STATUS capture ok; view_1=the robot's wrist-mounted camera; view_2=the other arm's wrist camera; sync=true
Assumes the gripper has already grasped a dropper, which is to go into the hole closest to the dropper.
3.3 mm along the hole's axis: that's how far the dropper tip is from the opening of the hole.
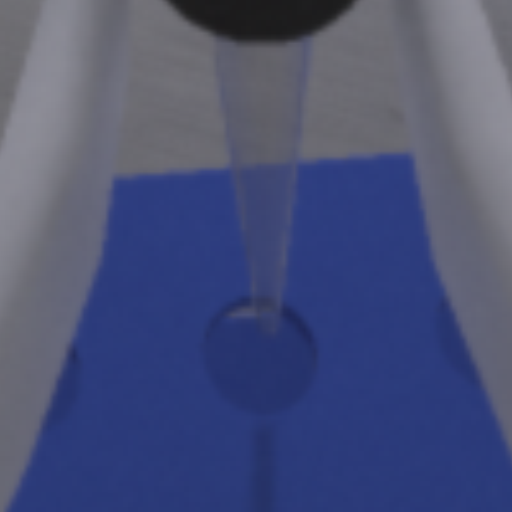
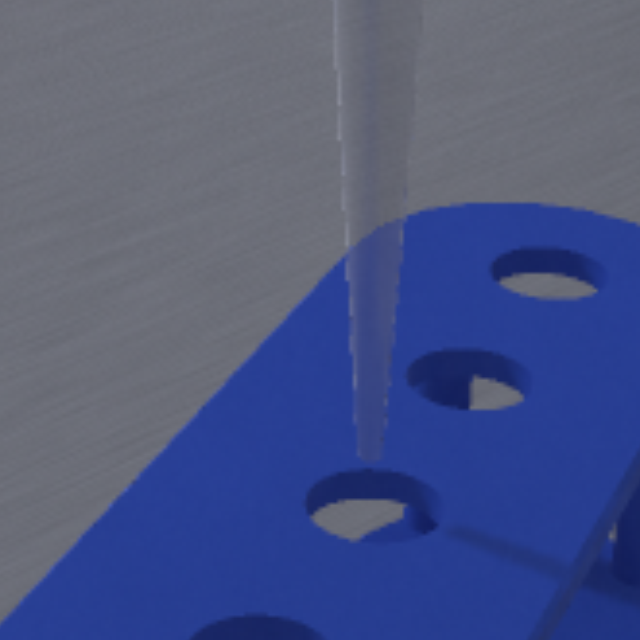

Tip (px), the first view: [268, 325]
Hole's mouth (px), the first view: [259, 354]
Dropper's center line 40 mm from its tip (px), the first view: [261, 63]
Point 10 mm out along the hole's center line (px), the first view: [267, 298]
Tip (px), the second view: [369, 455]
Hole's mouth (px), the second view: [375, 505]
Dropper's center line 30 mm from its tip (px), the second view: [378, 25]
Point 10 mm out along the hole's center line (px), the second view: [383, 370]
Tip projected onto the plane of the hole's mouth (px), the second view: [367, 498]
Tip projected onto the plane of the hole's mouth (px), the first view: [265, 343]
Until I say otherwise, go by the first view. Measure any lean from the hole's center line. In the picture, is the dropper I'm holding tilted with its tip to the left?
No
